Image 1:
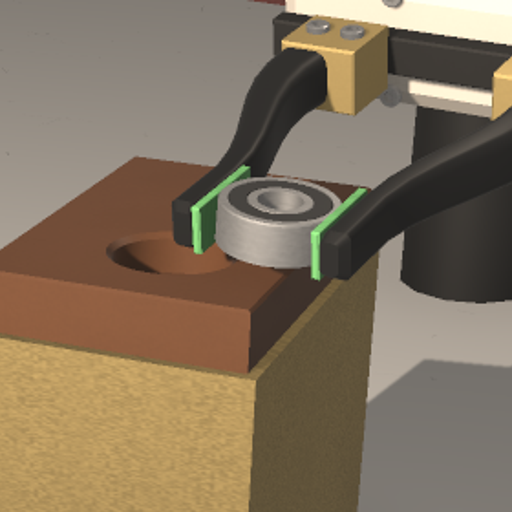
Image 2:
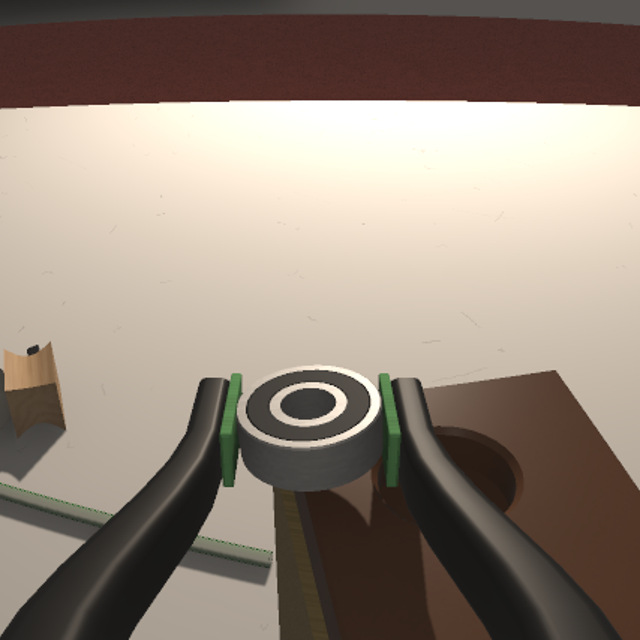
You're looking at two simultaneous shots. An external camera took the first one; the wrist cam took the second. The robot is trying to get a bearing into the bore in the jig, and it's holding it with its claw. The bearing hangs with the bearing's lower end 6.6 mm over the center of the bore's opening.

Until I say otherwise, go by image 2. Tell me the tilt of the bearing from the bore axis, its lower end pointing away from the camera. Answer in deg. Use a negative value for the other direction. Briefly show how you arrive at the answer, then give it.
If it were straight, the bearing would be seen about 48° from end-on
It's seen about 52° from end-on
Its upper end leans 52 - 48 = 4° away from the camera, so its lower end points toward the camera
Final answer: -4
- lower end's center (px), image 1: (276, 241)
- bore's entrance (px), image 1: (172, 252)
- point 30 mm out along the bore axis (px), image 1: (177, 94)
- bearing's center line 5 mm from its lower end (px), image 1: (279, 216)
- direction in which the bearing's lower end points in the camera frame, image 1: [-0.06, 0.84, 0.54]
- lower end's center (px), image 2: (312, 444)
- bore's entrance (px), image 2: (447, 475)
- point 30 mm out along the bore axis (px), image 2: (468, 322)
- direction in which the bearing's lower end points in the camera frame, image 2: [0.07, 0.92, 0.38]
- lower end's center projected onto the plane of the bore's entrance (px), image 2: (312, 474)
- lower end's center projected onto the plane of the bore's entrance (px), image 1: (274, 276)
